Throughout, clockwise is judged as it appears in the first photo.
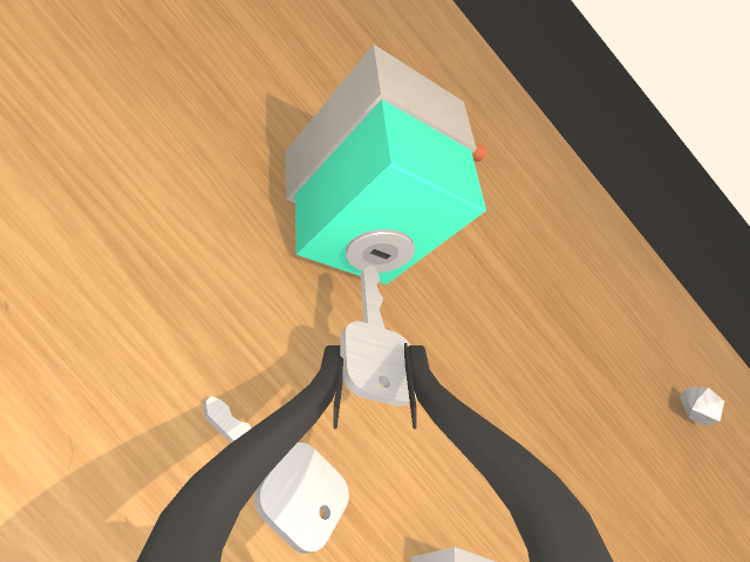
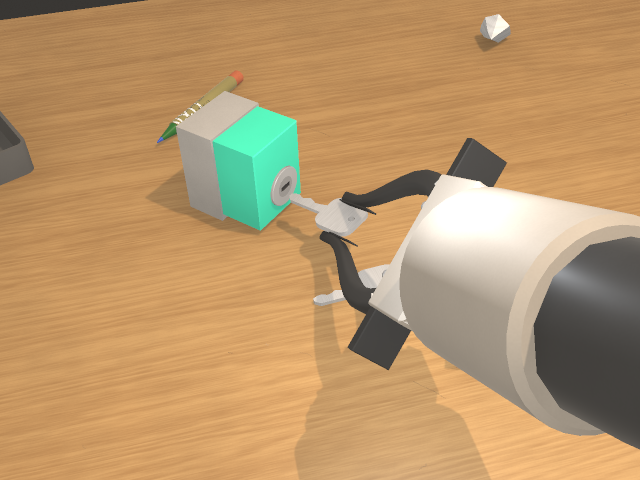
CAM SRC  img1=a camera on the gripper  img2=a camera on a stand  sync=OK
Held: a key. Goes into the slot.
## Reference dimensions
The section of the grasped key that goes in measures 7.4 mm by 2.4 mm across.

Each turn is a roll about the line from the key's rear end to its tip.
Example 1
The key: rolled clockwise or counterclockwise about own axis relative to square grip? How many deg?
31° clockwise
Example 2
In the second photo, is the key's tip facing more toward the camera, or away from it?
away
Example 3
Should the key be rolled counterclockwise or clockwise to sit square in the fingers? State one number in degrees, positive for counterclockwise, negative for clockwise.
+31
